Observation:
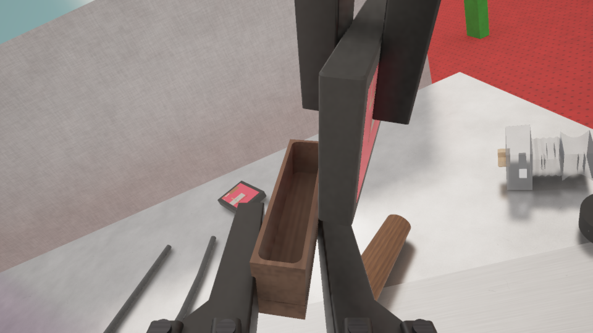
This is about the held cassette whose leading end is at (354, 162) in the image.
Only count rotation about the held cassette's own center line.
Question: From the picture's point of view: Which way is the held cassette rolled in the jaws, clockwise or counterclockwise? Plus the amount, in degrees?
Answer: Counterclockwise, 2°
